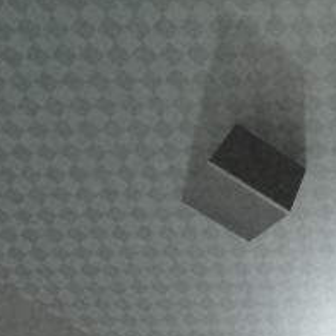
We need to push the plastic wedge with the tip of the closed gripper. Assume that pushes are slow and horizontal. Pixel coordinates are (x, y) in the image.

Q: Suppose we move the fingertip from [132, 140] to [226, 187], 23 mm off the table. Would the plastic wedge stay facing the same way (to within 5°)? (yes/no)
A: yes
